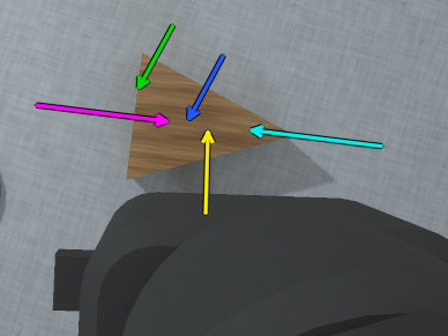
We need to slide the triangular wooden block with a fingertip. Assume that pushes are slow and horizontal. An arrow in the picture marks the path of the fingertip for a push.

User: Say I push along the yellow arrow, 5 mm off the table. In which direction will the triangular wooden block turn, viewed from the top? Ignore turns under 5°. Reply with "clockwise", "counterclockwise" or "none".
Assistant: counterclockwise

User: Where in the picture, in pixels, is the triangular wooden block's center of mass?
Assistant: [186, 122]

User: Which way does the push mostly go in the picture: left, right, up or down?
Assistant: up

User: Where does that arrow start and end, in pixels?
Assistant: From [205, 213] to [208, 132]
